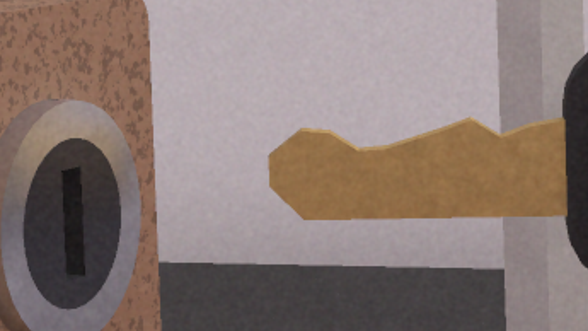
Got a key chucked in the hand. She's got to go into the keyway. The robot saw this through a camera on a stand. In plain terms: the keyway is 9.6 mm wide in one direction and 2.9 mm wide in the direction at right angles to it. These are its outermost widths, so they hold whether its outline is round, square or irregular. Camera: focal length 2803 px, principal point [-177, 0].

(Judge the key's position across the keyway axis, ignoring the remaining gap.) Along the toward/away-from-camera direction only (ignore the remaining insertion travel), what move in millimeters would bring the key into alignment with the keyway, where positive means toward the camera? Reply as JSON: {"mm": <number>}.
{"mm": 19.0}

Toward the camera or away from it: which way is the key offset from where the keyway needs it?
Away

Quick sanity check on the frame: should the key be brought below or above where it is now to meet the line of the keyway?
Below

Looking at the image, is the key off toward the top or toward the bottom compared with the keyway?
It's off toward the top of the image.

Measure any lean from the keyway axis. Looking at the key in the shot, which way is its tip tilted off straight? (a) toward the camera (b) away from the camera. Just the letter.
a

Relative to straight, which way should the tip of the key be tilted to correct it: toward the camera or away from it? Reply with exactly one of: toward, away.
away

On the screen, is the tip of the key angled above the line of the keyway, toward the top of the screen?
No
